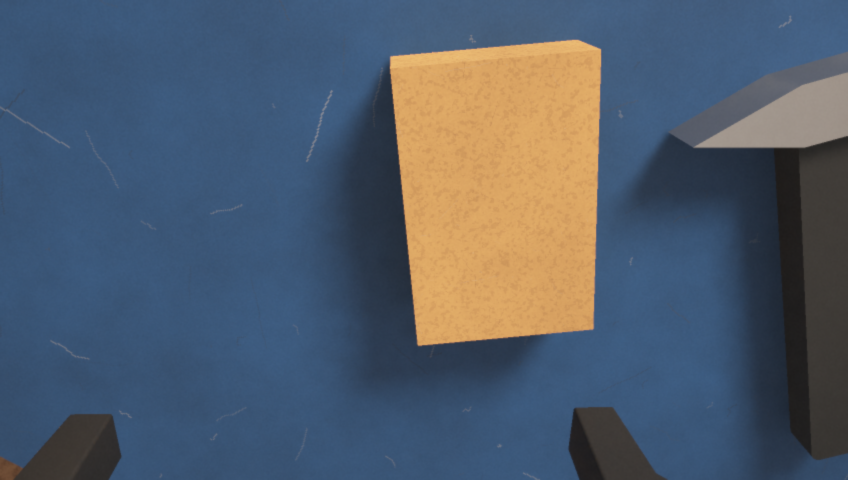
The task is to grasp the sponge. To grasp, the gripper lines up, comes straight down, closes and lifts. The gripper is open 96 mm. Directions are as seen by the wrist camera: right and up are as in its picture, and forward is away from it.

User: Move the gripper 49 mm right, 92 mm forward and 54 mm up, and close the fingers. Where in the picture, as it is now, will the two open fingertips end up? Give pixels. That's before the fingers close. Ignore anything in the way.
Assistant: (380, 202) and (647, 203)

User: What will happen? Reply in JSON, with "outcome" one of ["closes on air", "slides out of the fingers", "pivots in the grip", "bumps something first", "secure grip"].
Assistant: {"outcome": "secure grip"}
